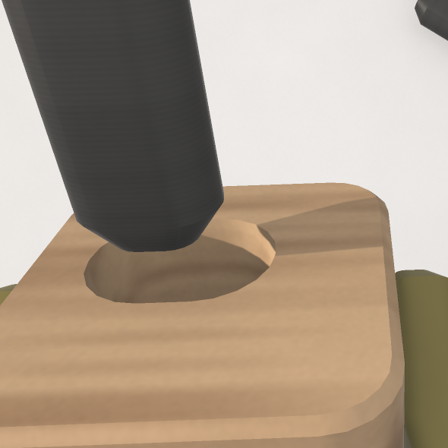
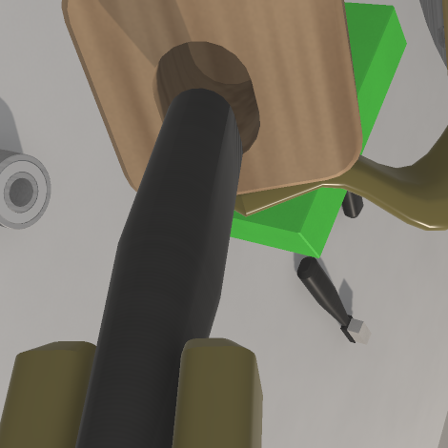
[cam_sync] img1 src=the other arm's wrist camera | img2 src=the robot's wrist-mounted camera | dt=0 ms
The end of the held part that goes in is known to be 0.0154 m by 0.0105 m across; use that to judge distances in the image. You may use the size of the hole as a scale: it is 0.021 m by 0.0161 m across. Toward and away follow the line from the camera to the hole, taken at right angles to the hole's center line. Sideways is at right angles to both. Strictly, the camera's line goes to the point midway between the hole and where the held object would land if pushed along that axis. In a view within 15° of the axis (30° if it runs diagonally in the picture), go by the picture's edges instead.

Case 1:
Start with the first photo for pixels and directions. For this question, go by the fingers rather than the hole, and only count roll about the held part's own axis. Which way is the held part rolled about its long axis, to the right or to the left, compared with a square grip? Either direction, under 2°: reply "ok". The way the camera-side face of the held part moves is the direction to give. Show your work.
Across its leading end, its midline runs from (117, 236) to (201, 234)
Square in the fingers, that would run from (120, 233) to (199, 237)
So it's rolled about 9° to the right
So: Right
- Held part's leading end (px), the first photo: (159, 235)
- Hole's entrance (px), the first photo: (182, 256)
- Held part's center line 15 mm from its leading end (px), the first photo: (126, 105)
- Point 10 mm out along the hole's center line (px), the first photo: (163, 178)
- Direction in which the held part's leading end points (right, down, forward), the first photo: [0.02, 0.84, 0.53]
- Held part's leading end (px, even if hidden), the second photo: (208, 123)
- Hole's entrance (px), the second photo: (207, 105)
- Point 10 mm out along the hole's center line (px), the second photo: (200, 132)
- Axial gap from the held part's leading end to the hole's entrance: 3.0 mm
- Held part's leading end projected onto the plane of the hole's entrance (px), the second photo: (210, 116)
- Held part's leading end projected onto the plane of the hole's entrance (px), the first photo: (165, 257)
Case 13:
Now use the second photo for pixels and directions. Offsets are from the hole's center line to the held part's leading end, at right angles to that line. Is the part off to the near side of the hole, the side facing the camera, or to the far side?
far
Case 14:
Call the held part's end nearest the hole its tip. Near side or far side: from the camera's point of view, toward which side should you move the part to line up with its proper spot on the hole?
Near side
